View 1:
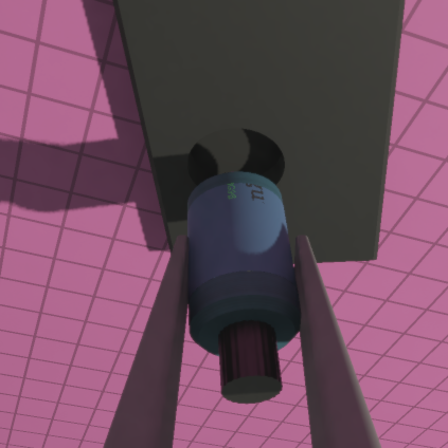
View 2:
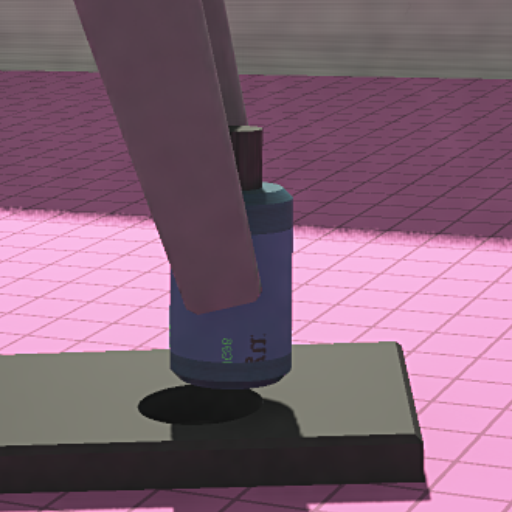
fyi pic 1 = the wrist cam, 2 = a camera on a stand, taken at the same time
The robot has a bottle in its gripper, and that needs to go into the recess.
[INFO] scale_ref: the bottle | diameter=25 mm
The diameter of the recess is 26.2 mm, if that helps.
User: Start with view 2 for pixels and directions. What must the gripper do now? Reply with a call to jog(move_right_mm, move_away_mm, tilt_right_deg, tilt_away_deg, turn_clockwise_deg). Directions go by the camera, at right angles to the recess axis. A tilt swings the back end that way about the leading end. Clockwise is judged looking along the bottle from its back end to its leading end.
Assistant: jog(-6.5, 1.2, -3, -4, 0)
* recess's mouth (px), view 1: [236, 166]
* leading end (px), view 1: [234, 199]
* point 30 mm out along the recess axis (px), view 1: [234, 255]
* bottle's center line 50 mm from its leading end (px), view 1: [251, 383]
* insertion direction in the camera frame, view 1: [0.00, -0.63, 0.78]
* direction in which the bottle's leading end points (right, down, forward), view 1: [-0.08, -0.66, 0.75]
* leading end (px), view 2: [230, 376]
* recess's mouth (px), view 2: [200, 403]
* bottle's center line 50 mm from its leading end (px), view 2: [231, 135]
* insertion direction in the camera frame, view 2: [0.06, 0.98, 0.19]
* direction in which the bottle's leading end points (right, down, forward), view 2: [0.00, 0.99, 0.12]
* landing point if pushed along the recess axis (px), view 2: [231, 404]
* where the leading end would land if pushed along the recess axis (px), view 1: [234, 183]
